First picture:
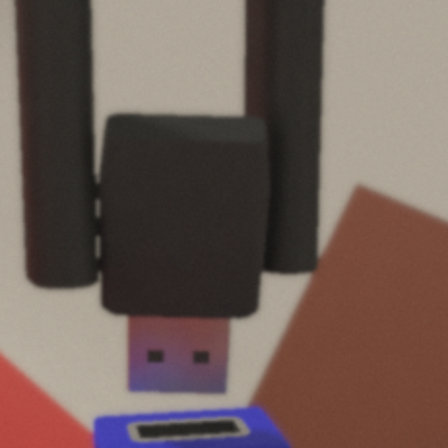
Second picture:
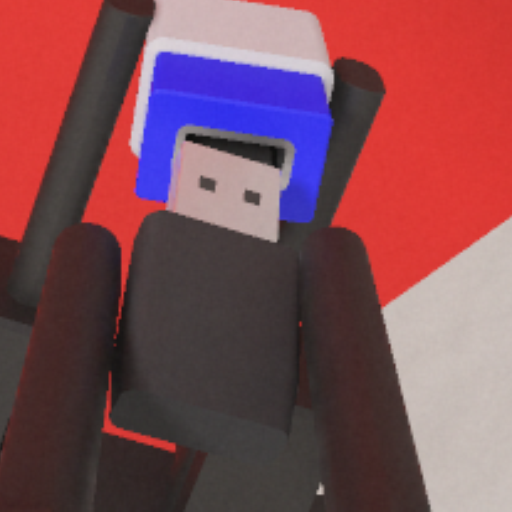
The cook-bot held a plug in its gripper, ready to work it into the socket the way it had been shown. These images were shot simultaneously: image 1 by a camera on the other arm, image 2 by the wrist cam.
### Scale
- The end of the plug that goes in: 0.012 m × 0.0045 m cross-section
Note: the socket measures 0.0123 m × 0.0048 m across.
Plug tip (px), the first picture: (177, 383)
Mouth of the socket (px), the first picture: (188, 429)
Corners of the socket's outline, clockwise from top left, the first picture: (135, 425), (233, 419), (241, 432), (140, 439)
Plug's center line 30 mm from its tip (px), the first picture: (184, 157)
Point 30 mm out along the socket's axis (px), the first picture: (187, 181)
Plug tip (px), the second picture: (227, 166)
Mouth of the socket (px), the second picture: (233, 158)
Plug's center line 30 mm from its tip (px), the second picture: (202, 396)
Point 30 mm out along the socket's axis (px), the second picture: (238, 294)
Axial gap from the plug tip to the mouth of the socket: 5.4 mm
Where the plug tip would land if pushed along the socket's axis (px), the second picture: (226, 145)
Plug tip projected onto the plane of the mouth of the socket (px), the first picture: (177, 425)
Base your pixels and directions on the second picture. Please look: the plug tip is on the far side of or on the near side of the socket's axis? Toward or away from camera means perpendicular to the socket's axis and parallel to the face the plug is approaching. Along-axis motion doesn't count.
Near side
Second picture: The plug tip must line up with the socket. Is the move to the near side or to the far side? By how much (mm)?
Far side, 1.7 mm
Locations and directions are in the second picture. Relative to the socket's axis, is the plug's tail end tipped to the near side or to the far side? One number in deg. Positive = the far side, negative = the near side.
21
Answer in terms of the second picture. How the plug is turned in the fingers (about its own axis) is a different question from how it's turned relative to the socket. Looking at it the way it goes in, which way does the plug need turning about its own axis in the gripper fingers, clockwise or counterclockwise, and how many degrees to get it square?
18° counterclockwise
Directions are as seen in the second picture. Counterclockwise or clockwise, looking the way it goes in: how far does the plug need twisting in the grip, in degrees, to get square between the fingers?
counterclockwise, 18 degrees
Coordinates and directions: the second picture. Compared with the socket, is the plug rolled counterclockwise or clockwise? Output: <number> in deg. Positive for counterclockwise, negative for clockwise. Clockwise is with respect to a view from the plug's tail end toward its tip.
-10
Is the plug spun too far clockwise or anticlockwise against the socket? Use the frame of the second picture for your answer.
clockwise
